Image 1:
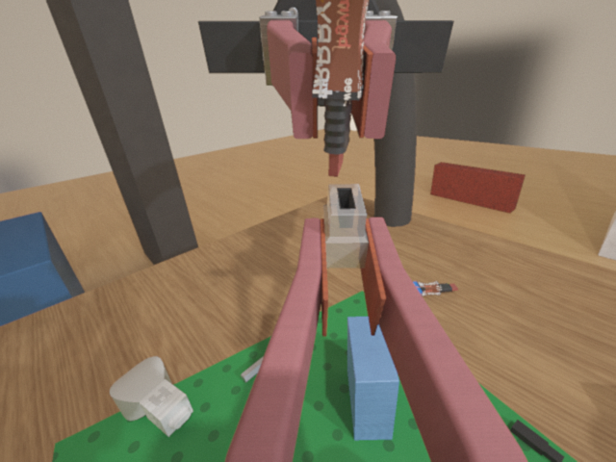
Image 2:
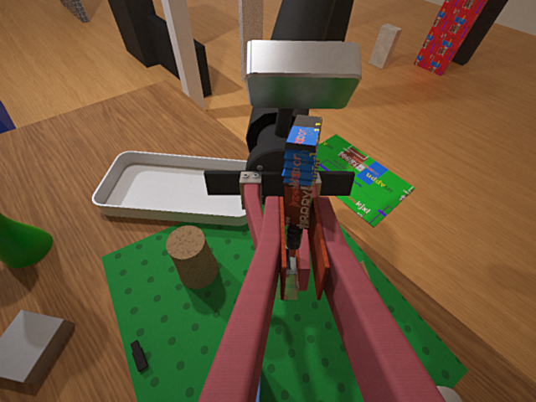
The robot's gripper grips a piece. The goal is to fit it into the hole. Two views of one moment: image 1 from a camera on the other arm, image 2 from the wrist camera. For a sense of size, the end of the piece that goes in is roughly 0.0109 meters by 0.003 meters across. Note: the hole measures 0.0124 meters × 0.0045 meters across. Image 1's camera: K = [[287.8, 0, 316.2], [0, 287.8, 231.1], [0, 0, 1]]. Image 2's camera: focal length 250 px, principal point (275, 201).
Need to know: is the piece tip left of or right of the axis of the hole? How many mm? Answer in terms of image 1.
3.8 mm left

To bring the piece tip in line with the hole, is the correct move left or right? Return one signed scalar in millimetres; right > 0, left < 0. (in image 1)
3.8
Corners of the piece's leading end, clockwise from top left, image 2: (292, 240), (298, 241), (294, 257), (288, 256)
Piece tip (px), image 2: (293, 248)
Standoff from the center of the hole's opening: 10.0 mm

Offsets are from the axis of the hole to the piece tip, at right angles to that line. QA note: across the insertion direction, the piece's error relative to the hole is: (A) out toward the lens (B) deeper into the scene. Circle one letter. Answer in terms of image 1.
B

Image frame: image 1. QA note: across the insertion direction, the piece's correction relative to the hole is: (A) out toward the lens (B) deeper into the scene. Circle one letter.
A

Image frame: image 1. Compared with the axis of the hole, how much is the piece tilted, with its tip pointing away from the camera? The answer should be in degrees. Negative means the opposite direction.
0
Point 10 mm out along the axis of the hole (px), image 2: (285, 246)

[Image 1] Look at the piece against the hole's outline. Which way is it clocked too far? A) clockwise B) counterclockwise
A

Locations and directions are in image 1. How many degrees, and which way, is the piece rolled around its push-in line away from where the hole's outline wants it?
14° clockwise.
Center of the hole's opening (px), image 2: (285, 258)
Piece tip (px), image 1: (336, 169)
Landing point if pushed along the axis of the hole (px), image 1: (334, 195)
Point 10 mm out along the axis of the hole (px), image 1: (347, 171)
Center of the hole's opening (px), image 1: (345, 197)

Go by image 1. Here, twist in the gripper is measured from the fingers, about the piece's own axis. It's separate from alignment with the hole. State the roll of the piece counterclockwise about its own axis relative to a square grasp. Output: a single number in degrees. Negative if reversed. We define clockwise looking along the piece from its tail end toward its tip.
-14
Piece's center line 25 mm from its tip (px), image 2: (297, 212)
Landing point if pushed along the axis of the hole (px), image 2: (292, 260)
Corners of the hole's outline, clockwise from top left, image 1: (338, 188), (350, 188), (354, 208), (340, 208)
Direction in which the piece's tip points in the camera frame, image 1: [0.00, 0.77, 0.63]
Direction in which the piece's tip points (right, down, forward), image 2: [-0.01, 0.75, 0.67]
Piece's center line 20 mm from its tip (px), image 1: (339, 103)
